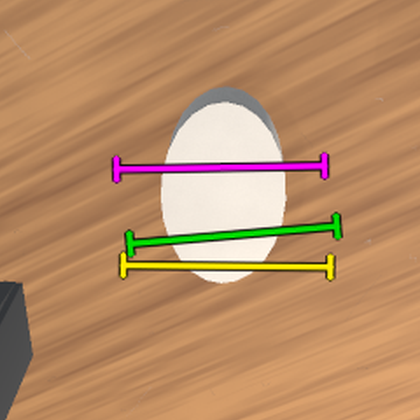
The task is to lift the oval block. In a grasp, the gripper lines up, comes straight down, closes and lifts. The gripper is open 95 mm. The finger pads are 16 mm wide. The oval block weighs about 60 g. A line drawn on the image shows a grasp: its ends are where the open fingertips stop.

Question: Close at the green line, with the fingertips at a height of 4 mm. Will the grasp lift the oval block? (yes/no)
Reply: yes
